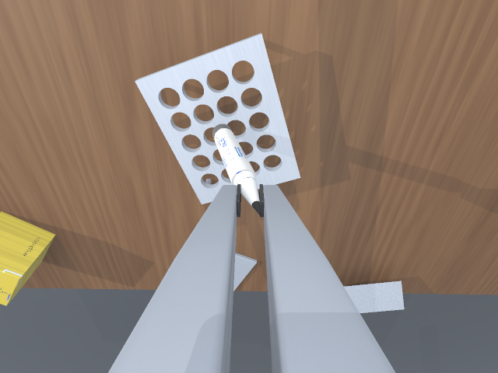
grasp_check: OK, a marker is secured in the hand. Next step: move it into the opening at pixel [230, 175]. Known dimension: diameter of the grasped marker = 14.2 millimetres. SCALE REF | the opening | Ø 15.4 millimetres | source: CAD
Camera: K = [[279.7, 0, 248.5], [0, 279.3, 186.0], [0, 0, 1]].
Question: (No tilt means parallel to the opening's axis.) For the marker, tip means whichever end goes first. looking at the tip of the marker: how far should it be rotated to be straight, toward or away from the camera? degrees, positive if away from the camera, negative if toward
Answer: -3°
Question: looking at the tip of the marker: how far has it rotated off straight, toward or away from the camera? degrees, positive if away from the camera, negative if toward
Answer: +3°
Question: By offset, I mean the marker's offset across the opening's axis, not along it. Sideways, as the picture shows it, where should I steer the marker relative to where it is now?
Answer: Further right
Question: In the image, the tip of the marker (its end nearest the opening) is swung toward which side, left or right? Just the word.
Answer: left
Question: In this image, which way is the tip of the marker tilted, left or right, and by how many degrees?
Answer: Left, 15 degrees
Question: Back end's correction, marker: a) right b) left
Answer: b
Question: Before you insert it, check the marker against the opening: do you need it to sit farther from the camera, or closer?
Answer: Farther
